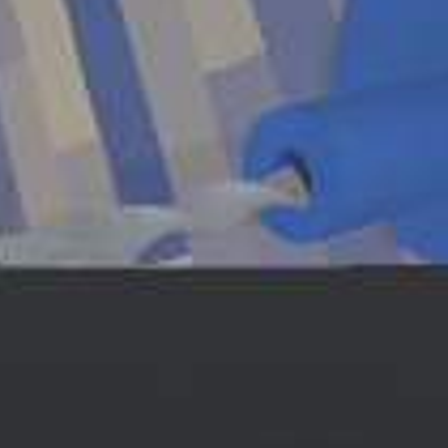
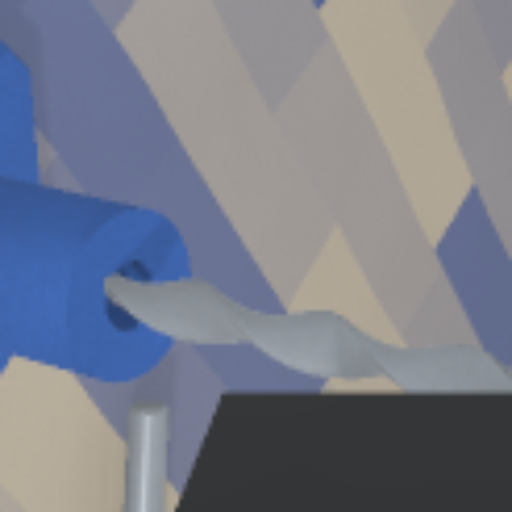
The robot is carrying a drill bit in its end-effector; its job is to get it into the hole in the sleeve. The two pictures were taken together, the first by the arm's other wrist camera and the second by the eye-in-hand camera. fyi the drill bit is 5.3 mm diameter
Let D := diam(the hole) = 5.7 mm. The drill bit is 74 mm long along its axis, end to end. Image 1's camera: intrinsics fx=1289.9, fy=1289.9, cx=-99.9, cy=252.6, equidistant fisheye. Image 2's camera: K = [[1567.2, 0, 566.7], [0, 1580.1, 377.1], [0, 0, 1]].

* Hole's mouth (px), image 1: (290, 176)
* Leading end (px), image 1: (296, 187)
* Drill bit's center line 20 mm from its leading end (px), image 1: (157, 224)
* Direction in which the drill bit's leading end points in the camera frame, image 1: [0.86, -0.21, 0.46]
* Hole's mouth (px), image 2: (131, 296)
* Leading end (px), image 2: (122, 292)
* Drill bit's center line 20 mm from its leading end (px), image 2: (314, 341)
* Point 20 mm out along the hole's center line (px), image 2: (321, 344)
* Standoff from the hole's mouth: 0.1 mm
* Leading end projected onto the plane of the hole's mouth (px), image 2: (121, 291)
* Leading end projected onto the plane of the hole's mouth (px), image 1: (297, 186)
